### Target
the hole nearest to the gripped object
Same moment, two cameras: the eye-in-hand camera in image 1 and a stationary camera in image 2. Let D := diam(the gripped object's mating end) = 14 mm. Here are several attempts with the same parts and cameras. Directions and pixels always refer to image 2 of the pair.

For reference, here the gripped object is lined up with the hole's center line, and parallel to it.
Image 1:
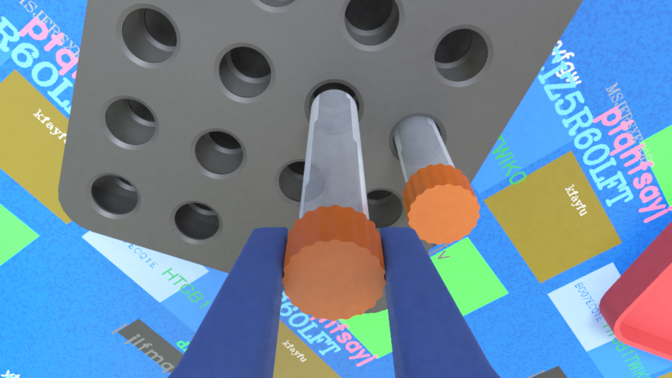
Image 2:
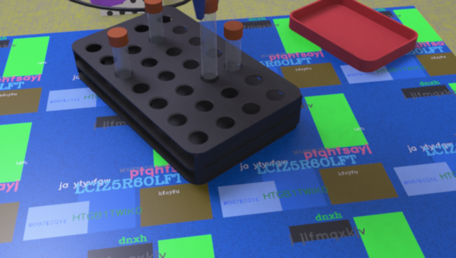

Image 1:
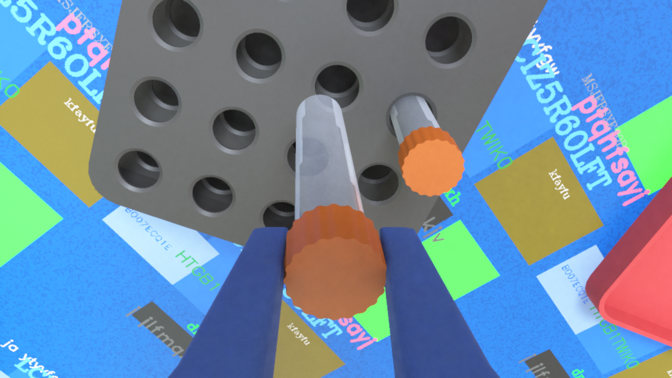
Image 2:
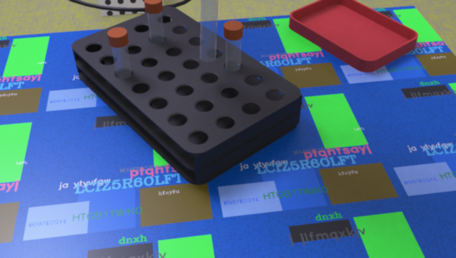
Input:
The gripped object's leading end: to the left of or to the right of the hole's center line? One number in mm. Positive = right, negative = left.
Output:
-1.3
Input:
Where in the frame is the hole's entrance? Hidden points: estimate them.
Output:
(209, 77)

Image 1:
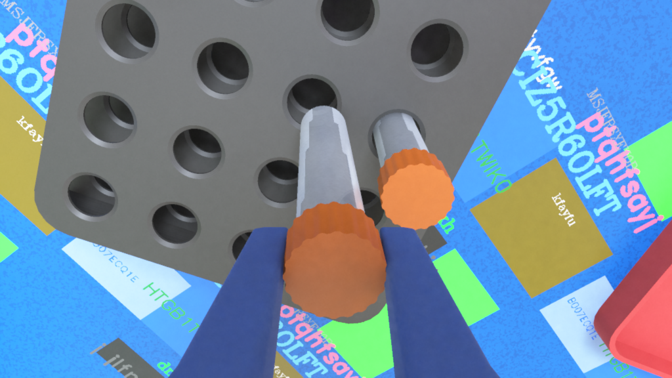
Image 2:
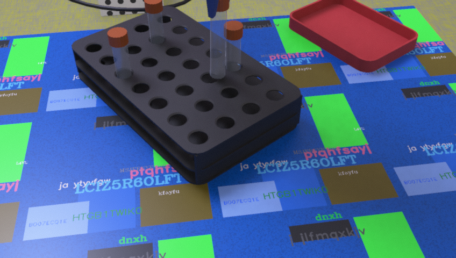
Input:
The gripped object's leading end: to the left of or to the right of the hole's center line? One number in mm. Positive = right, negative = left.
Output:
7.4
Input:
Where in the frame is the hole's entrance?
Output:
(209, 77)
